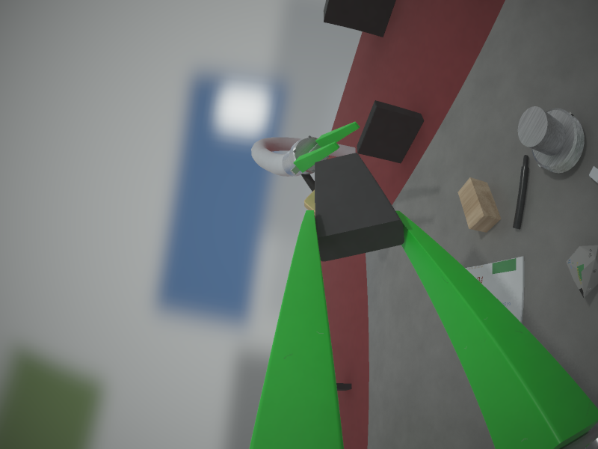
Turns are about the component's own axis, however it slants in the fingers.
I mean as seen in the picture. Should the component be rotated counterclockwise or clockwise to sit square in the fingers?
Clockwise

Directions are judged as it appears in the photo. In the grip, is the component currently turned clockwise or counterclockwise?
Counterclockwise

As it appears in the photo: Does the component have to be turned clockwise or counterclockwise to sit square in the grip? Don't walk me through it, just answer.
Clockwise

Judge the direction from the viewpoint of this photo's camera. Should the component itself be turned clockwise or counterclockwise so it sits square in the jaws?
Clockwise
